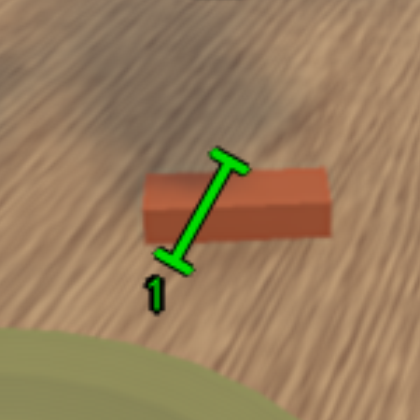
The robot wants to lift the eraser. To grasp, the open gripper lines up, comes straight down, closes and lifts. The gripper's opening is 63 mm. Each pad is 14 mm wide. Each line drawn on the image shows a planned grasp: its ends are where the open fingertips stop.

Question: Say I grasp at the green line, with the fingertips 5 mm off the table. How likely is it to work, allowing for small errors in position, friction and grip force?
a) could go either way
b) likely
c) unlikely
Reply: b
